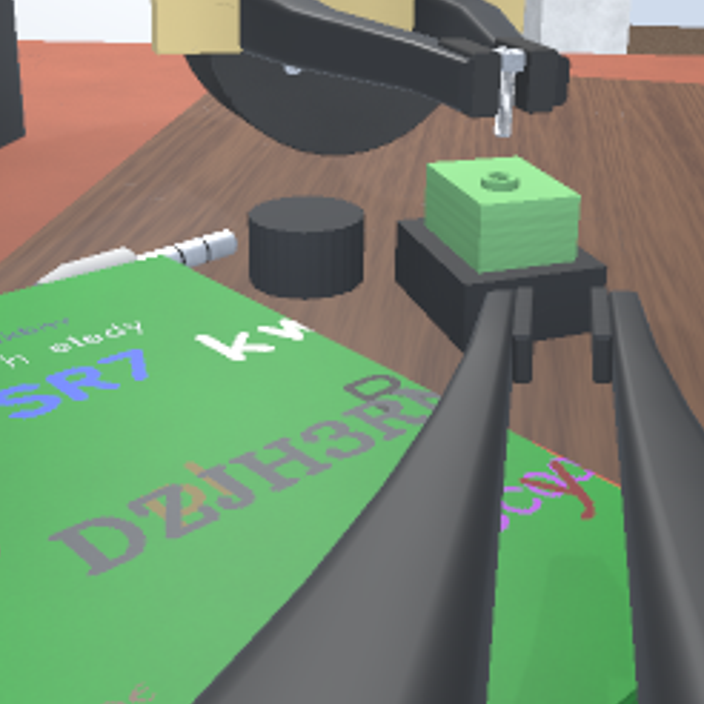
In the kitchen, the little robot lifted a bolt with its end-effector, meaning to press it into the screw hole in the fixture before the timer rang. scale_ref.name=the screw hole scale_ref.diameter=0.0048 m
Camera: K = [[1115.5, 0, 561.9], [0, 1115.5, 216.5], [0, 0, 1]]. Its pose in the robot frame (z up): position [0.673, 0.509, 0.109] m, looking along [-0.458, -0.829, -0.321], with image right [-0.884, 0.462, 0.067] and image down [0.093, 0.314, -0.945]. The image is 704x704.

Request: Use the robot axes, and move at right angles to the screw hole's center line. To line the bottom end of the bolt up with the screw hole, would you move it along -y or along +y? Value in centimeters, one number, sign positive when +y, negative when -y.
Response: 0.0
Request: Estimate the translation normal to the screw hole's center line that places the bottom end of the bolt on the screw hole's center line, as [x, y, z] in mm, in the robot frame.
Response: [0.1, 0.2, 0.0]
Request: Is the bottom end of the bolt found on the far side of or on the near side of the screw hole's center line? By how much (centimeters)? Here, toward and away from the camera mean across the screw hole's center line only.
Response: Hard to tell from this view: probably between 0.8 cm to the near side and 0.2 cm to the far side. A closer look or another angle would help.
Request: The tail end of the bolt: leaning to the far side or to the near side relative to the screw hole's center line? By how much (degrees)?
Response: Unclear from this view: somewhere between 10° to the near side and 18° to the far side. A closer look or another angle would help.
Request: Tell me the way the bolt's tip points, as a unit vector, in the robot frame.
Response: [0.02, -0.01, -1.00]
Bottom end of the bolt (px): [502, 135]
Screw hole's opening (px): [500, 175]
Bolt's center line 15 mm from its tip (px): [506, 69]
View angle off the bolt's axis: 75°
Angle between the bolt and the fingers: 90°
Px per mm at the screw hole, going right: 4.4
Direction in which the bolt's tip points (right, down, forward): [-0.09, 0.94, 0.32]
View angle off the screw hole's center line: 73°
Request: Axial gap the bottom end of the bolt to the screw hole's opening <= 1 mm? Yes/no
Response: No
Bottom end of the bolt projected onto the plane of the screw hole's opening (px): [500, 175]
